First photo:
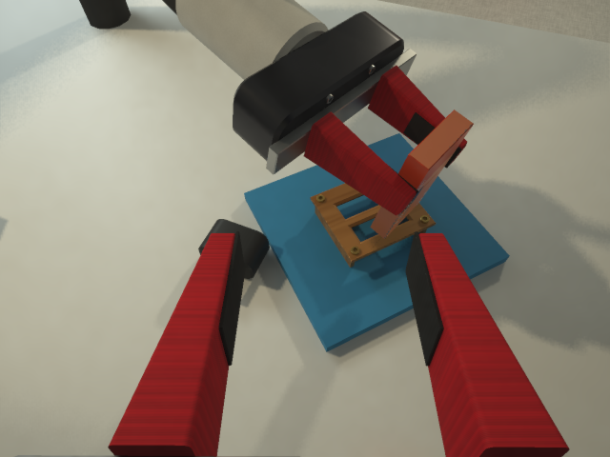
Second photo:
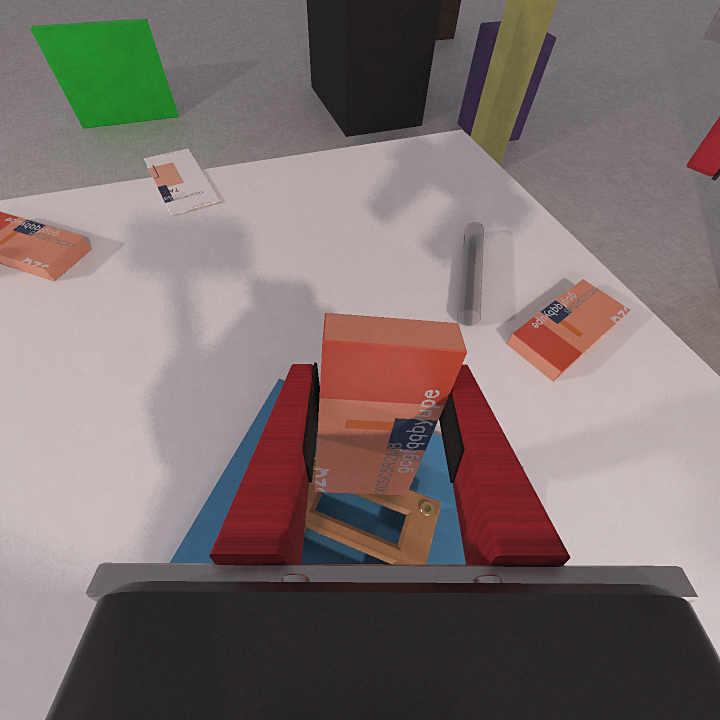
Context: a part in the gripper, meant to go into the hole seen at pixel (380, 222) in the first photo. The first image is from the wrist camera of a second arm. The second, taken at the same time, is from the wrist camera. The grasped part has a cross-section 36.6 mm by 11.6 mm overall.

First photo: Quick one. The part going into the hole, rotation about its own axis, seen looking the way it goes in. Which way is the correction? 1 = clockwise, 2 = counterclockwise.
1
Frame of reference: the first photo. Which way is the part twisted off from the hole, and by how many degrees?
Counterclockwise, 21°
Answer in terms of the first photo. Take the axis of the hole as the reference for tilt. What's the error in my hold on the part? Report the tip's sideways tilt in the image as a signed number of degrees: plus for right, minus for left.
-8°
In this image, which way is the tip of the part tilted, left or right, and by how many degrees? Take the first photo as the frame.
Left, 8 degrees
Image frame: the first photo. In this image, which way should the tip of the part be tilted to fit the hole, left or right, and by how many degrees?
Right, 8 degrees
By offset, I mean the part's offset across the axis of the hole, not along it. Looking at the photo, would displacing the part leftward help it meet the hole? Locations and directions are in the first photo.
Yes
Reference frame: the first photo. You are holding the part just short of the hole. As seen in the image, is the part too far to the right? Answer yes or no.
Yes
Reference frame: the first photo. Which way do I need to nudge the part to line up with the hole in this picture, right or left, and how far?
Left, 8 mm
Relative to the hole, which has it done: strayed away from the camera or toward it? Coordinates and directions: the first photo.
toward
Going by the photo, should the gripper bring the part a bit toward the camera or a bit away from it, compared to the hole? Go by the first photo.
A bit away from the camera, 3 mm.
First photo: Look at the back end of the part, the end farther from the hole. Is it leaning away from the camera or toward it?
Toward it
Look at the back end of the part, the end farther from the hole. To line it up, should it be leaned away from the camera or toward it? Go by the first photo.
Away
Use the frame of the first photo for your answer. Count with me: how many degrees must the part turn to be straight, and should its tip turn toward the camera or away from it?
8 degrees, toward the camera.
